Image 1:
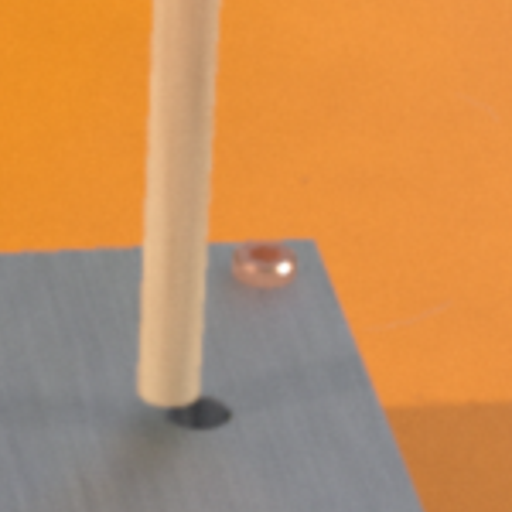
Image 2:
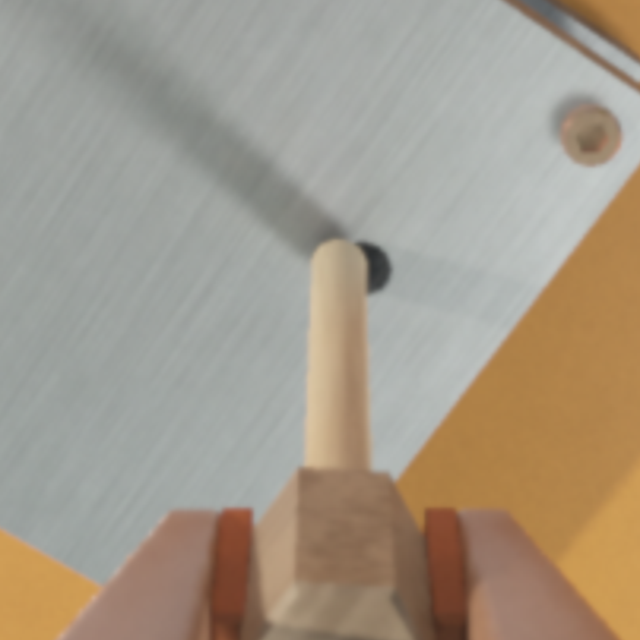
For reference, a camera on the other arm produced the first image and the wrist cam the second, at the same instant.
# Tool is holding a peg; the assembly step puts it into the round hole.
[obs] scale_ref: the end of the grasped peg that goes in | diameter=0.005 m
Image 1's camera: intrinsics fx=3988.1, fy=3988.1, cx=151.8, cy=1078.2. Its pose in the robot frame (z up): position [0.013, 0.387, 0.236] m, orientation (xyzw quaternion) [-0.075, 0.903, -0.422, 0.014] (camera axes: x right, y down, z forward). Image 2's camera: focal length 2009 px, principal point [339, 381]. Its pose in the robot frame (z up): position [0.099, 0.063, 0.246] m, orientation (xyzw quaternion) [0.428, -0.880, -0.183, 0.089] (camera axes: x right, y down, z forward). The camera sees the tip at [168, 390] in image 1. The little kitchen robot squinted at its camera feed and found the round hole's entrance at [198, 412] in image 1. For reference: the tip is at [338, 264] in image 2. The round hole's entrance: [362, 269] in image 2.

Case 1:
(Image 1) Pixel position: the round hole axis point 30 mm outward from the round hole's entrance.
[215, 74]

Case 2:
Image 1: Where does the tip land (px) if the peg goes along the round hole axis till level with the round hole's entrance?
[167, 414]

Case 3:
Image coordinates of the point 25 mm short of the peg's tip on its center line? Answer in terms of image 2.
[338, 369]

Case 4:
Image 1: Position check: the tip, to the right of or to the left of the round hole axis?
left

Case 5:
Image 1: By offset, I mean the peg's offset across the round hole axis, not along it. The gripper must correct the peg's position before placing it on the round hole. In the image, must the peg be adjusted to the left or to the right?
To the right

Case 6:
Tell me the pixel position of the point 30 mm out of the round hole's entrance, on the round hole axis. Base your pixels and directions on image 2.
[366, 397]

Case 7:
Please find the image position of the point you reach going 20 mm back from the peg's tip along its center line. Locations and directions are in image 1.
[179, 167]

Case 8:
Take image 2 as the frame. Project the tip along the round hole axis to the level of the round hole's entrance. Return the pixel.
[338, 256]

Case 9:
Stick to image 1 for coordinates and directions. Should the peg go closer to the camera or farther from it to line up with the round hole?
Farther

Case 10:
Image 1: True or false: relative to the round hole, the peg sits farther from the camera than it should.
False
